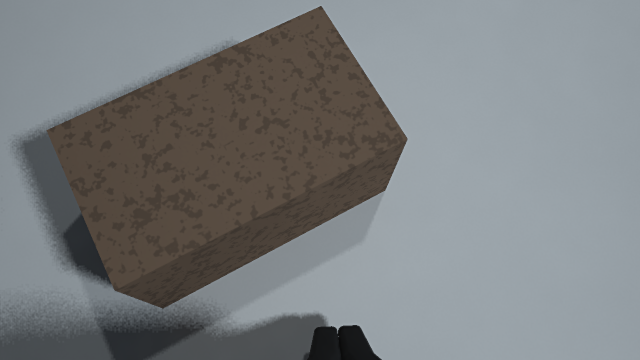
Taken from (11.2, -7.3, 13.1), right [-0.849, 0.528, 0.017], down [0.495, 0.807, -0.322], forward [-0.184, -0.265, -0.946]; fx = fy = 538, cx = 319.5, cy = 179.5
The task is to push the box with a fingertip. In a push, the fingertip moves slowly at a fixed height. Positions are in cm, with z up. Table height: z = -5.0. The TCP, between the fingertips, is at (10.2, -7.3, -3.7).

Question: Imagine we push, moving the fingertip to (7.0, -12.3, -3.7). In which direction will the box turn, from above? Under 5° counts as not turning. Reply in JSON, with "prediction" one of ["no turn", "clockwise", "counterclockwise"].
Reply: {"prediction": "counterclockwise"}

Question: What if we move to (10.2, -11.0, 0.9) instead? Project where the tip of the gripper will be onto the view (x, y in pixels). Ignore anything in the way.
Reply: (265, 201)

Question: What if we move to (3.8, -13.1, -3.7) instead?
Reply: (405, 96)
